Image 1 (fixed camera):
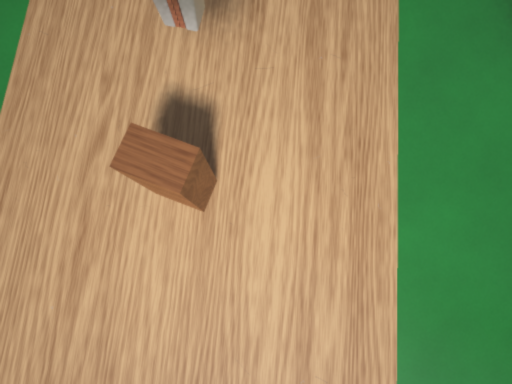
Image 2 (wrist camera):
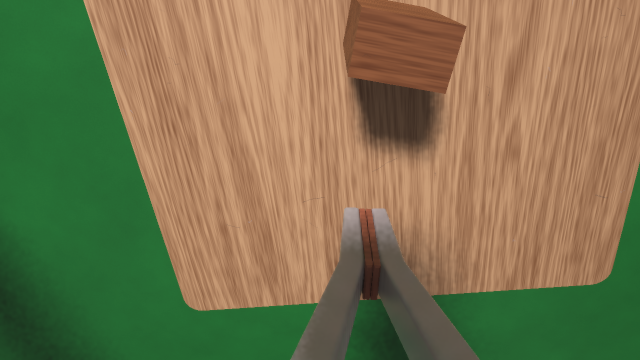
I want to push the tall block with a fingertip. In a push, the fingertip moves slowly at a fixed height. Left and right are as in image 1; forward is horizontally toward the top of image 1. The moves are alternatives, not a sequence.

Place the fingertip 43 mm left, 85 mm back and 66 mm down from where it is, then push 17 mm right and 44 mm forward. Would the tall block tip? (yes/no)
yes

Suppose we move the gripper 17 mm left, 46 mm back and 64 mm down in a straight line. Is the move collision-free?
No.
